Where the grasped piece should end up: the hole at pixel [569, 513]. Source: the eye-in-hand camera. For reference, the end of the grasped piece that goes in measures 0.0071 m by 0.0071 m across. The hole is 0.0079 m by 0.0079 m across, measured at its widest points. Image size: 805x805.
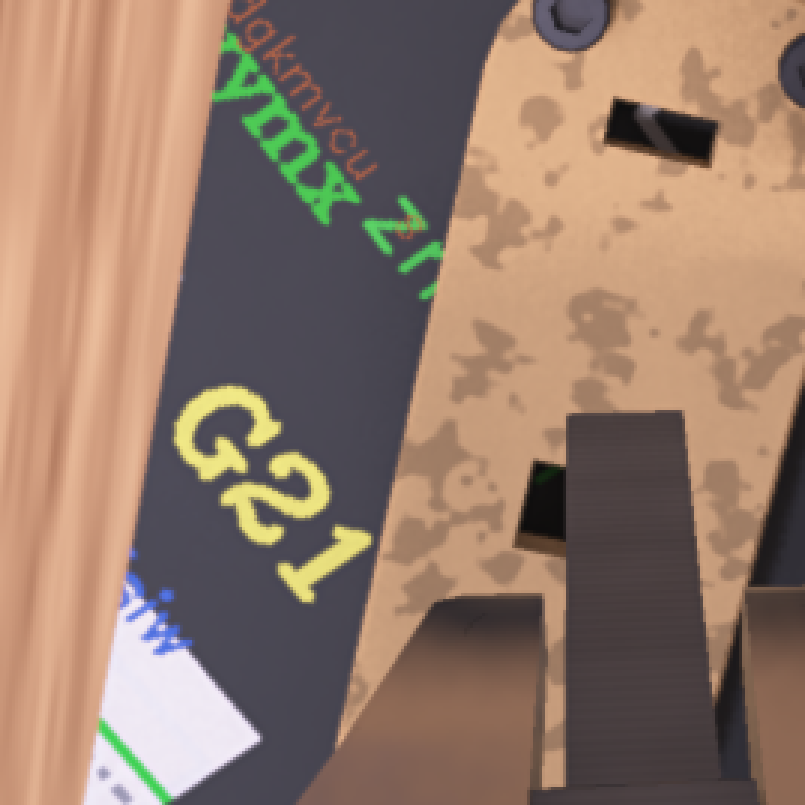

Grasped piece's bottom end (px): (625, 456)
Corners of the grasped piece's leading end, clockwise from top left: (565, 412), (683, 408), (683, 499), (569, 503)
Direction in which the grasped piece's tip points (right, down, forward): [-0.06, -0.50, 0.87]
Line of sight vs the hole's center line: 24 deg

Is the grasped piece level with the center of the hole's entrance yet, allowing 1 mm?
No
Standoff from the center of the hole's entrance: 29.0 mm
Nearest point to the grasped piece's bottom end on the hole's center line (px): (552, 703)
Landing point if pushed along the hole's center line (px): (626, 317)
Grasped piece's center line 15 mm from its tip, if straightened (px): (624, 566)

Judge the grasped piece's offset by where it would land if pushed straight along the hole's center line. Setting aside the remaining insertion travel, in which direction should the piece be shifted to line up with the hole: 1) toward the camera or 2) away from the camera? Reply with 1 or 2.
2

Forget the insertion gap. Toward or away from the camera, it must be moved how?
Away from the camera

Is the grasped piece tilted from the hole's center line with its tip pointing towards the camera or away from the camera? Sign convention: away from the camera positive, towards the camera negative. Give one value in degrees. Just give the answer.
-17

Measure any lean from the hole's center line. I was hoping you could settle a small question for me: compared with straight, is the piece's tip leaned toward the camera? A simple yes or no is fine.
Yes

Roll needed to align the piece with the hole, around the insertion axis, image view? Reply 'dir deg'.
cw 14

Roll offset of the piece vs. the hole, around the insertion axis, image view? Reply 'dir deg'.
ccw 14
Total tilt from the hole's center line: 17 deg
